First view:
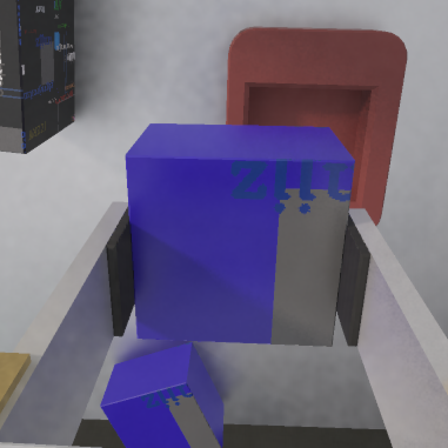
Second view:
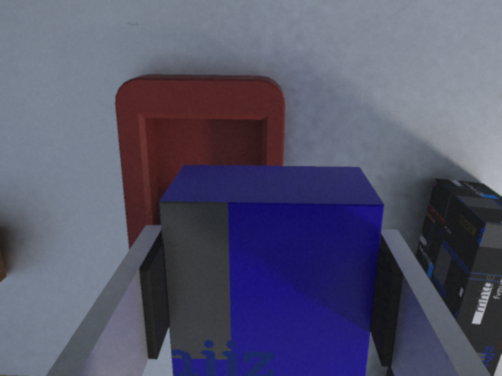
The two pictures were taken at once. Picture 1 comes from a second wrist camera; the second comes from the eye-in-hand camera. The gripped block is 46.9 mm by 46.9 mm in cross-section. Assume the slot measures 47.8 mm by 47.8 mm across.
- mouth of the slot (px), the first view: (305,148)
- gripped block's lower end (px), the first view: (236,205)
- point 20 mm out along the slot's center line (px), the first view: (313,164)
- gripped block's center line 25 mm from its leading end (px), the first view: (236,252)
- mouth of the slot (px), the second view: (204,176)
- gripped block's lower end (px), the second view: (269,243)
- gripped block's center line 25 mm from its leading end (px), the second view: (269,293)
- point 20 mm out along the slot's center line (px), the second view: (196,193)
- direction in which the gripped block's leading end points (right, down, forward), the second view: [0.05, -0.33, 0.94]
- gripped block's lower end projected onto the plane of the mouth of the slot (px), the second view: (270,178)
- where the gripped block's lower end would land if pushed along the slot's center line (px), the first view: (237,144)
